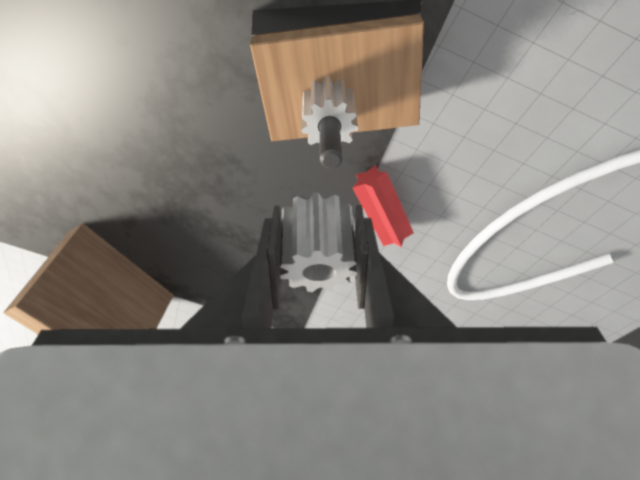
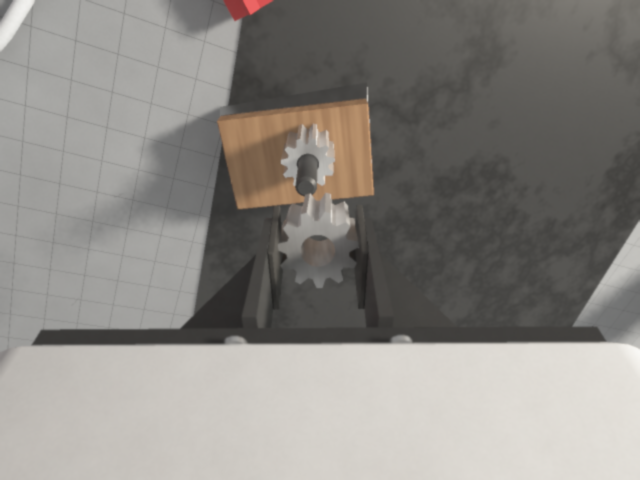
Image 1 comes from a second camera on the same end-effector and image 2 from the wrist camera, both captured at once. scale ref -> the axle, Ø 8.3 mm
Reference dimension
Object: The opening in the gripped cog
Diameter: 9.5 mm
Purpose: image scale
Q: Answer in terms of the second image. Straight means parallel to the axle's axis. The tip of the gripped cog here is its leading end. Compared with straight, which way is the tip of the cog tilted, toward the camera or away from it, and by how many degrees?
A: Away from the camera, 10°

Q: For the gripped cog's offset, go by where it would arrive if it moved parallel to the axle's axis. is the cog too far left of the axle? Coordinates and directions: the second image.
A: no

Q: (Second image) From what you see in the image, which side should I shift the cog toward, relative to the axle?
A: The left
